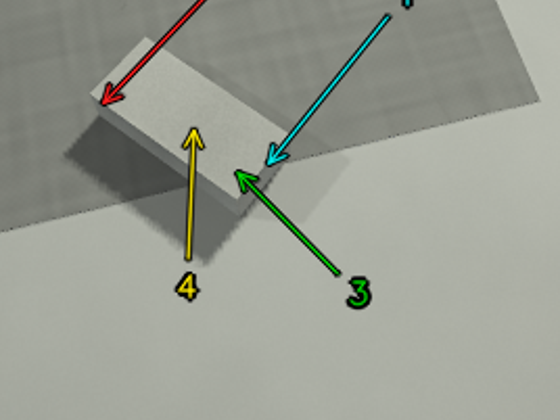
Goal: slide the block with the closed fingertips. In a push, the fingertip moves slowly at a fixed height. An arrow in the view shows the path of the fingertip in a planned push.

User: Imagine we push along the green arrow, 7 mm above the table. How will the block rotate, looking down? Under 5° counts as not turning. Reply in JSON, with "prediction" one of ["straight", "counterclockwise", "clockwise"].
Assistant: {"prediction": "straight"}
